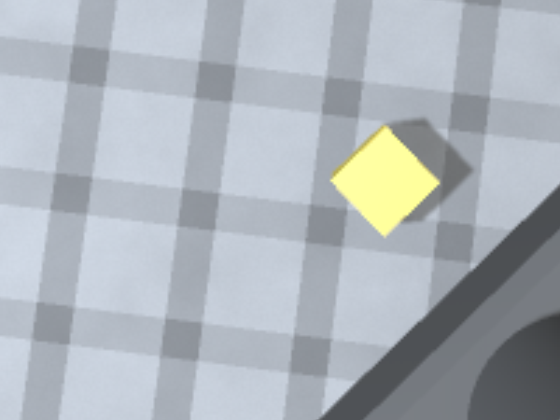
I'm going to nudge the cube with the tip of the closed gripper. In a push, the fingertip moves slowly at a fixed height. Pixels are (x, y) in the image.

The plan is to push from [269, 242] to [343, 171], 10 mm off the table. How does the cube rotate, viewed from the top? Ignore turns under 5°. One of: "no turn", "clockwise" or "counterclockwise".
clockwise
